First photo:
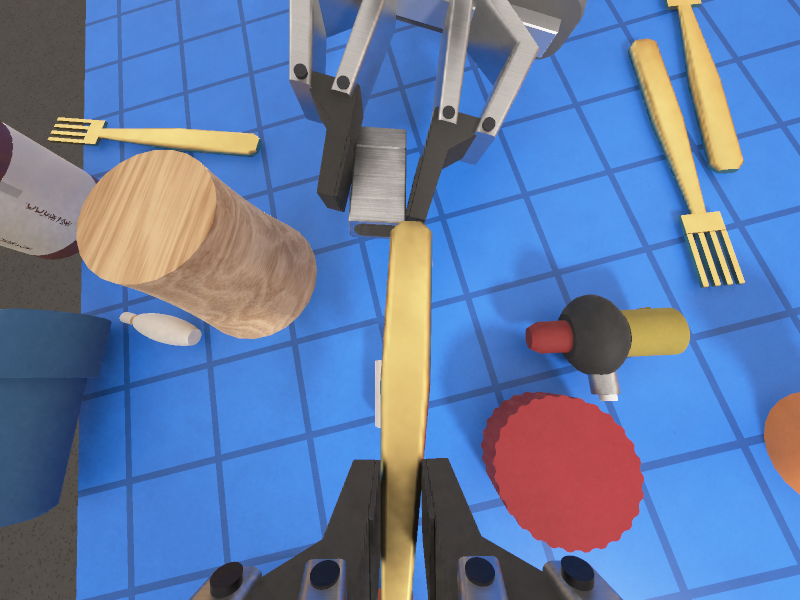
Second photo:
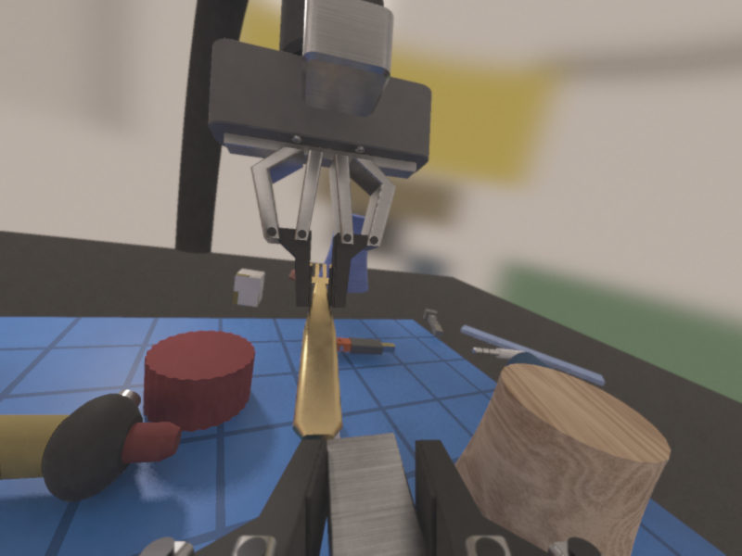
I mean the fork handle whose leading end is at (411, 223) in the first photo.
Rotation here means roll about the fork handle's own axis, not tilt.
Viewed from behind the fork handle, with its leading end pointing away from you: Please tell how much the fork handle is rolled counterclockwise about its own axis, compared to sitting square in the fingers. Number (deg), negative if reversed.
0
